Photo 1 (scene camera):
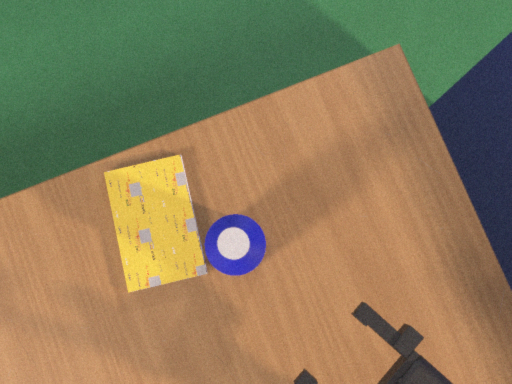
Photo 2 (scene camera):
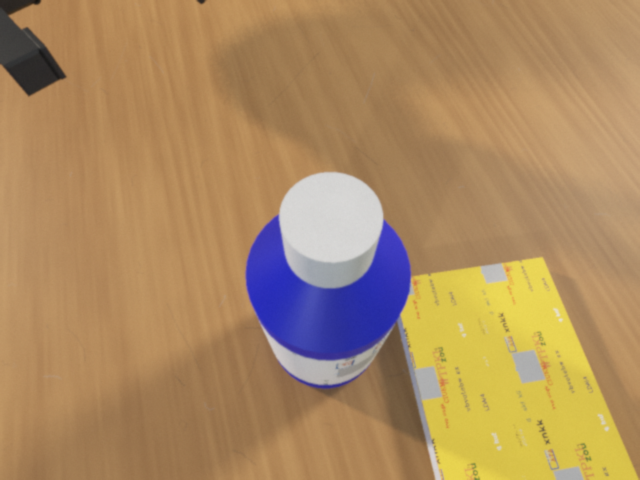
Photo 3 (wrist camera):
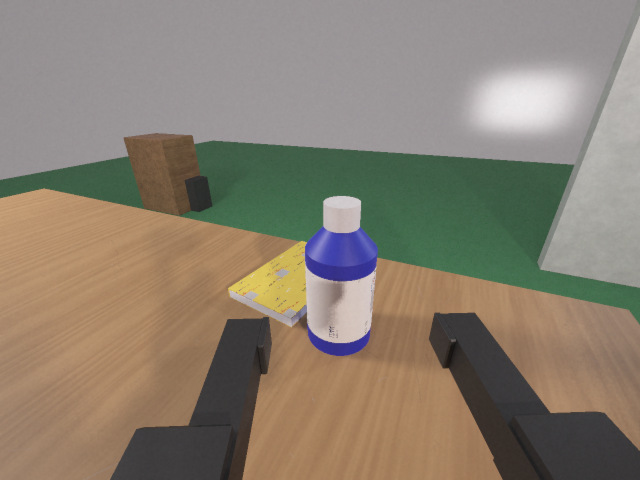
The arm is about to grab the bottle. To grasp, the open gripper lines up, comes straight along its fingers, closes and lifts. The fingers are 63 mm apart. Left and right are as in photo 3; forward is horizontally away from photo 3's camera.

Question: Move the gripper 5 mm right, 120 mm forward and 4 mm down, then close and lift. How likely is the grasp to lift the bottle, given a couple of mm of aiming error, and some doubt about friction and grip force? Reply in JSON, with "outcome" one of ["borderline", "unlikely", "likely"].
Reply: {"outcome": "likely"}

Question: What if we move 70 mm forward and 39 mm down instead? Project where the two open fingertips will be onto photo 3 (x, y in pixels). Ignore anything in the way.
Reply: (291, 297) and (385, 295)

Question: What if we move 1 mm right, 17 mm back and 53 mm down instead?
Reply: (276, 453) and (425, 448)
